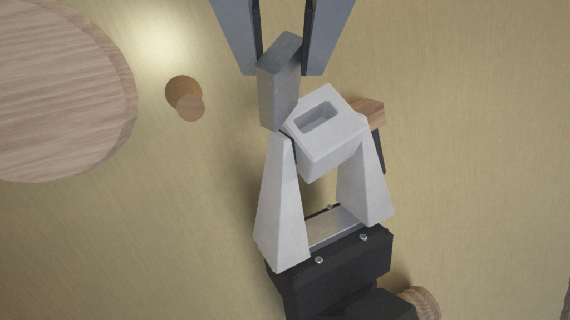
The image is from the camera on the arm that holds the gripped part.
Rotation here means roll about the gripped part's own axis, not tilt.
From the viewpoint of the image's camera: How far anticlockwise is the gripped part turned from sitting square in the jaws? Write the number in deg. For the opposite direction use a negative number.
-31
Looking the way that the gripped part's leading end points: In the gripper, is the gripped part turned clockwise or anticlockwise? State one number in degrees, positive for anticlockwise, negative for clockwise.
-31
